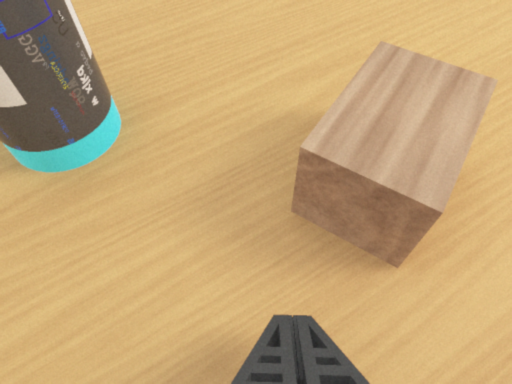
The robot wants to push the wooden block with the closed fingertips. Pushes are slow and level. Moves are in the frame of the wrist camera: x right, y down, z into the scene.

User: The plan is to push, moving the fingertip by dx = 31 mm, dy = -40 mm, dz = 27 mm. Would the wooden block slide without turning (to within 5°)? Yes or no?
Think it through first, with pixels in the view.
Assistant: The push goes from (291, 326) to (363, 200).
In the view, it goes mostly up.
The center of mass is at (389, 149). Projected to the push's height, it's at (385, 157).
The push's line passes through the center of mass.
Pushing up, through the center of mass, slides it with almost no turn.
Answer: Yes

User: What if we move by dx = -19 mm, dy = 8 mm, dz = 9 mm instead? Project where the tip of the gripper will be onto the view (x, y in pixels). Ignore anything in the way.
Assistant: (233, 338)

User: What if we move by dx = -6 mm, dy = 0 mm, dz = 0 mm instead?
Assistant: (273, 326)

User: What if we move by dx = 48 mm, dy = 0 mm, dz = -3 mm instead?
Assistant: (445, 330)

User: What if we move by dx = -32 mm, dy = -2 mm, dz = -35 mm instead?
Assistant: (165, 375)
